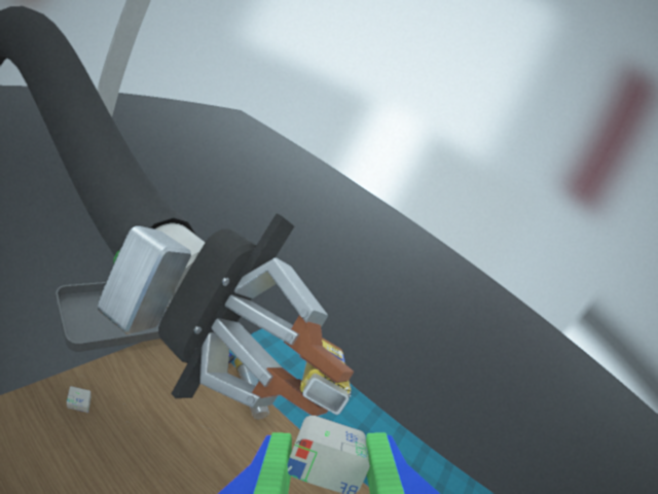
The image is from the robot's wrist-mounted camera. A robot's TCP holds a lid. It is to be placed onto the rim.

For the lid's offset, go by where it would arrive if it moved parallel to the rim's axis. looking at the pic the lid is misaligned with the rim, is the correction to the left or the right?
to the left

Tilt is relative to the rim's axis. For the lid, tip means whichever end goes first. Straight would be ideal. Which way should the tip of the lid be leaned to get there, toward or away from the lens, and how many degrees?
Toward the lens, 5°

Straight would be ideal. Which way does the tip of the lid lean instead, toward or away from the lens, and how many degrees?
Away from the lens, 5°

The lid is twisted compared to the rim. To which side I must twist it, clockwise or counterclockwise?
Clockwise

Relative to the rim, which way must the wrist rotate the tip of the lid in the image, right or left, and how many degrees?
Left, 3 degrees

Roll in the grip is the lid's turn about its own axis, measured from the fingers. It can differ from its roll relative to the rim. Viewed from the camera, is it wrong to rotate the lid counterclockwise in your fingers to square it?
No

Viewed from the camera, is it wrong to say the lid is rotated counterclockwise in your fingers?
Yes

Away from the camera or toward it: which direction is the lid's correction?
Toward the camera.
